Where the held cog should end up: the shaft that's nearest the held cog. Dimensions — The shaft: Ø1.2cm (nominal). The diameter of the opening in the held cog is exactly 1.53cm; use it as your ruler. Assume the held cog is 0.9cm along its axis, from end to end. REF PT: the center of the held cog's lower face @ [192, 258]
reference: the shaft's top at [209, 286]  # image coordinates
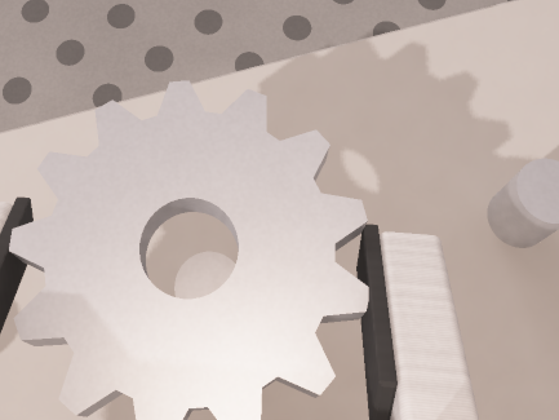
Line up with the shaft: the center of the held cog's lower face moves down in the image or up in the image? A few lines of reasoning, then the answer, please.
Lower end at [192, 258], shaft at [209, 286]
Gap along the axis ≈ 10.2 mm
Pushed straight on, it lands at [195, 270]
Its miss has a component of 16.4 px up in the image
Scale that way ≈ 5.95 px/mm
Offset = 16.4 / 5.95 = 2.8 mm
=> down
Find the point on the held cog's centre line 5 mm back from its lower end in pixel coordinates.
[190, 251]
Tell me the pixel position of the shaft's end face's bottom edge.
[208, 323]
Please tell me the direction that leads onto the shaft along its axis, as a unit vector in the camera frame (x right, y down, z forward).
[0.04, 0.47, 0.88]
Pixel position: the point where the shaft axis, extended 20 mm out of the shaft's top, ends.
[203, 263]
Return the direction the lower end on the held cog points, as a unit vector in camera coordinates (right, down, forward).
[0.04, 0.47, 0.88]
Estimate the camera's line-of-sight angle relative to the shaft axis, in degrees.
10
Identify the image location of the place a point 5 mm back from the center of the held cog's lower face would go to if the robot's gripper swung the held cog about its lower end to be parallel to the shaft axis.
[190, 251]
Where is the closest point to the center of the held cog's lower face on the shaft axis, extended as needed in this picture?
[206, 275]
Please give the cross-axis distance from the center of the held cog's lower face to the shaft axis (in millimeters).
3.6
